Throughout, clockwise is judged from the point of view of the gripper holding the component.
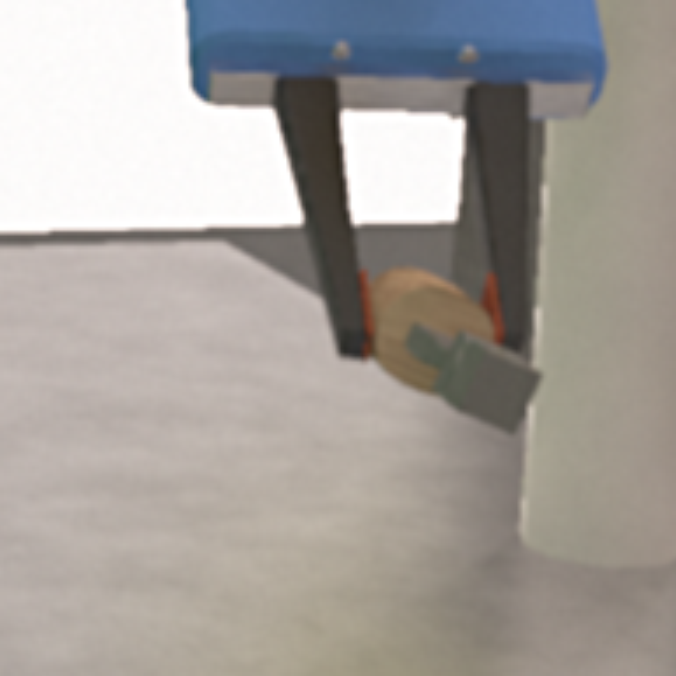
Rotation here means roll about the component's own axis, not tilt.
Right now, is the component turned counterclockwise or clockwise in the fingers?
counterclockwise
